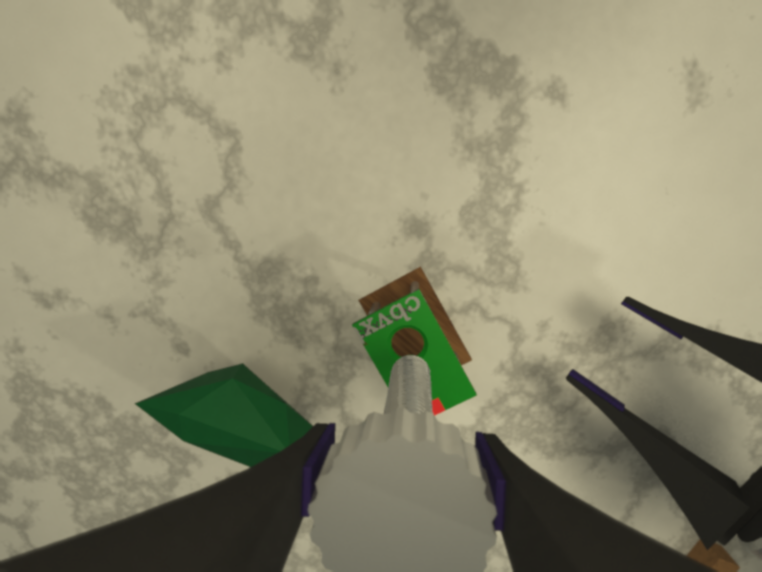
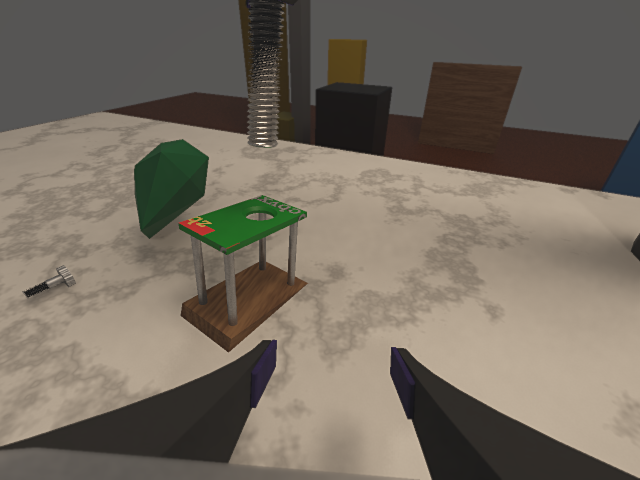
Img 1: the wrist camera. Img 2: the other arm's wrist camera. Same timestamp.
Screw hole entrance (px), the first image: [407, 344]
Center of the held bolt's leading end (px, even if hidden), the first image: [410, 373]
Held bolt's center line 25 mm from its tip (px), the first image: [409, 397]
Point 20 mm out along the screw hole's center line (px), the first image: [406, 358]
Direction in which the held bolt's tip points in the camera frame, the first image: [0.08, -0.14, 0.99]
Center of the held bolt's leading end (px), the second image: [262, 144]
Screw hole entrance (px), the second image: [259, 212]
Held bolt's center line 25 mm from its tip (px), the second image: [264, 92]
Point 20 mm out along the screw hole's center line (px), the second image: [259, 179]
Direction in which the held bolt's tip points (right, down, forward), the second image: [-0.11, 0.88, 0.45]
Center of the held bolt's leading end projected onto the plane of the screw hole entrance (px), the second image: [262, 214]
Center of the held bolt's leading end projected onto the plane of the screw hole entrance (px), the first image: [412, 342]
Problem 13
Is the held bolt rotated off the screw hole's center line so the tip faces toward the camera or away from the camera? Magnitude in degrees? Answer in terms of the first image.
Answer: Away, 2°
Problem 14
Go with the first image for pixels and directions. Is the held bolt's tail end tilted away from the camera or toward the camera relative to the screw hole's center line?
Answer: Toward
